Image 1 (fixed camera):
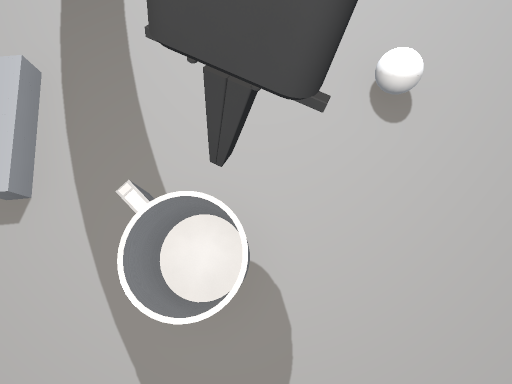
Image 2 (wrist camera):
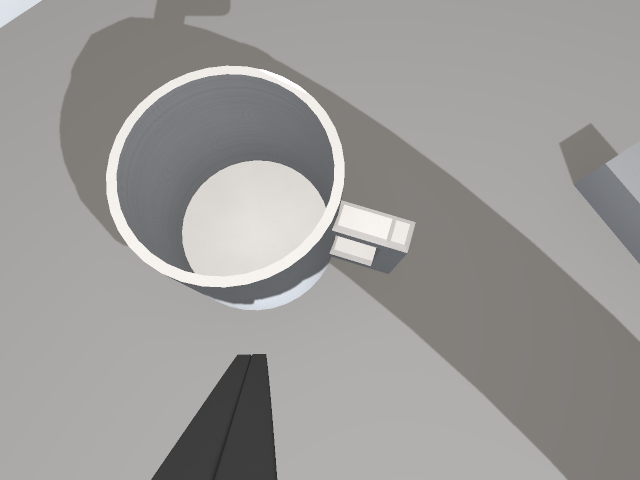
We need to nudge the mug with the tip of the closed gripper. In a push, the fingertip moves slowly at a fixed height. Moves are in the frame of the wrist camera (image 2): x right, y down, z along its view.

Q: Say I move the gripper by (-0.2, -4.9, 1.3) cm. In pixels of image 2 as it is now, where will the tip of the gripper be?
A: (252, 222)

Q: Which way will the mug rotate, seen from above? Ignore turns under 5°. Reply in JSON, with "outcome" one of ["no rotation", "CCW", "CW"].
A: {"outcome": "no rotation"}
